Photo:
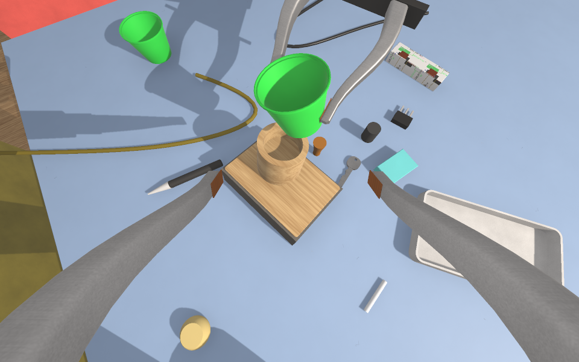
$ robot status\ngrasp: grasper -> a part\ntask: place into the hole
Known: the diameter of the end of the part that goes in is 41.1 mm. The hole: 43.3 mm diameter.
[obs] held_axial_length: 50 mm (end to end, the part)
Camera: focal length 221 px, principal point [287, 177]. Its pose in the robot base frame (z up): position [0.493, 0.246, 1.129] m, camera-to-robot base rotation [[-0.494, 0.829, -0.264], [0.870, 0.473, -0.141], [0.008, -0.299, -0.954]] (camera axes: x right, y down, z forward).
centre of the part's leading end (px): [301, 120]
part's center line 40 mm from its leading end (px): [293, 90]
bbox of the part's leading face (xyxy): [282, 104, 322, 138]
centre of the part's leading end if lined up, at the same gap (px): [286, 127]
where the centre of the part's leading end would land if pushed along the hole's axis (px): [297, 136]

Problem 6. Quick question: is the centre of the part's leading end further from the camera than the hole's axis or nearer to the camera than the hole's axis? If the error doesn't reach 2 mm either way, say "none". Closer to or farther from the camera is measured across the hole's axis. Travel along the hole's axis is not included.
further

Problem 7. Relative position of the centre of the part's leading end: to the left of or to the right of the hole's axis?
right

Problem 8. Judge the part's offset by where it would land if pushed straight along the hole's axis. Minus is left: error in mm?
13.5 mm

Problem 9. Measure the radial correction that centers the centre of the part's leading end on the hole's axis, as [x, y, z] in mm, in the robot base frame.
[15.8, -9.0, 2.9]

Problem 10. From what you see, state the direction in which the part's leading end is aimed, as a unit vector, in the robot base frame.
[-0.02, 0.27, -0.96]

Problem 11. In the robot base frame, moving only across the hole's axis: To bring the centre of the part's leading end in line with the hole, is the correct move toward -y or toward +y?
-y

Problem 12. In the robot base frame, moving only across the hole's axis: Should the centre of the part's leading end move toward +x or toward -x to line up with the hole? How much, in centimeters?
+x, 1.58 cm

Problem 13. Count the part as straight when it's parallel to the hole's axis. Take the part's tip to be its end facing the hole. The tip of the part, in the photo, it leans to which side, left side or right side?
right

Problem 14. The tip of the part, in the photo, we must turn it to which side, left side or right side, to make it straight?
left
